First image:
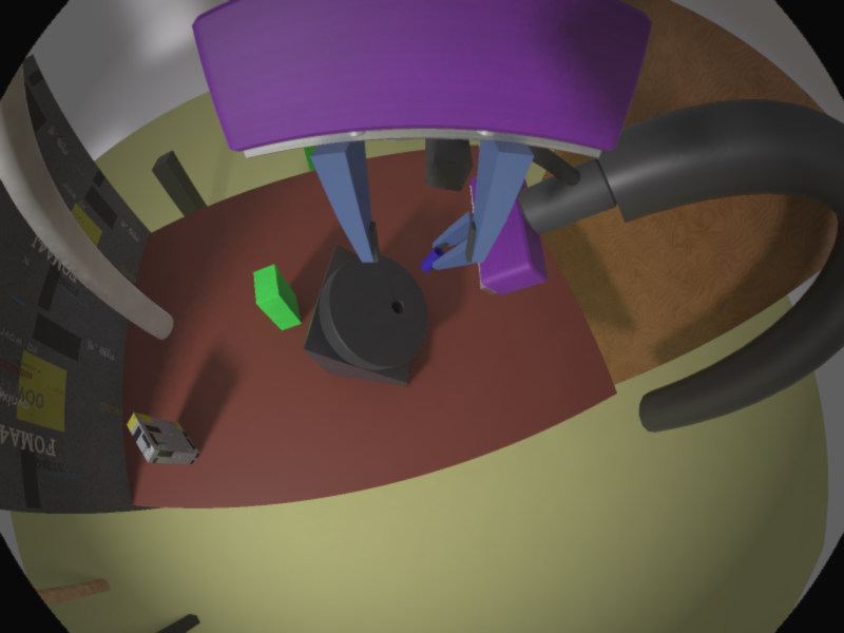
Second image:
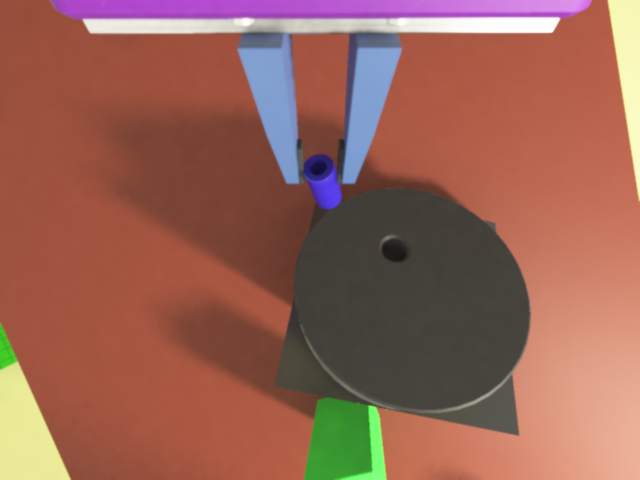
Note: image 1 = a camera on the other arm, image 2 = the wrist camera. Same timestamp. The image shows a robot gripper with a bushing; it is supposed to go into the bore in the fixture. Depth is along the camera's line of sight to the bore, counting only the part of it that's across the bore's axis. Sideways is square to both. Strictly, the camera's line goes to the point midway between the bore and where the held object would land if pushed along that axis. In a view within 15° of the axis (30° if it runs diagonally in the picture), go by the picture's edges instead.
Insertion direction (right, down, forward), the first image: [-0.64, 0.24, 0.73]
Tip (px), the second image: (328, 196)
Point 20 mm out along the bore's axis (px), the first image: (409, 301)
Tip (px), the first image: (426, 266)
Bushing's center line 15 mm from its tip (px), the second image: (323, 181)

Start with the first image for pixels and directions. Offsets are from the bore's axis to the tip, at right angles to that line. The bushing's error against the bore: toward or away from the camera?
Away

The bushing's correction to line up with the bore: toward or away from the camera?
Toward
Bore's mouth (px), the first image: (397, 306)
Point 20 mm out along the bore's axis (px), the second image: (403, 230)
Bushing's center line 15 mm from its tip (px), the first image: (433, 258)
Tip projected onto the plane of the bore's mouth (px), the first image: (406, 277)

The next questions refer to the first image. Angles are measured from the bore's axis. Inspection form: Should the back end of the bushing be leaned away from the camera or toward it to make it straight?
The back end should be leaned 3° away from the camera.

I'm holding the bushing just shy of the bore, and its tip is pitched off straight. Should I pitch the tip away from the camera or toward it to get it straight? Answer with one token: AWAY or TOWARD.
TOWARD
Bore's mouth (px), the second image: (395, 248)
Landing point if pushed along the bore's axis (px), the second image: (327, 232)

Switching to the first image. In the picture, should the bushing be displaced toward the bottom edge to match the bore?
Yes

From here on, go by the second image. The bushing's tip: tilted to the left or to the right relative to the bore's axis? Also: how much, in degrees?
6 deg right

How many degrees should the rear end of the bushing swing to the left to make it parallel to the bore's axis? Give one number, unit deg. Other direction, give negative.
-6

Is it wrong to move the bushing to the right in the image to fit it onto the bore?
No

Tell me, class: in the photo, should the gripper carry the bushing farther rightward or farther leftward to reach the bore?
It should carry it farther rightward.
